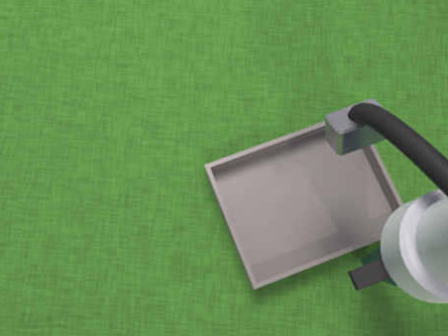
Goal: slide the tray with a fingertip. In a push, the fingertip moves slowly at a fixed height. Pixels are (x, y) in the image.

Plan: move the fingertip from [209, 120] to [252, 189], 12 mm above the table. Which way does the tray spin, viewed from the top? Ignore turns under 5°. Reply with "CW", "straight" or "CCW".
CCW
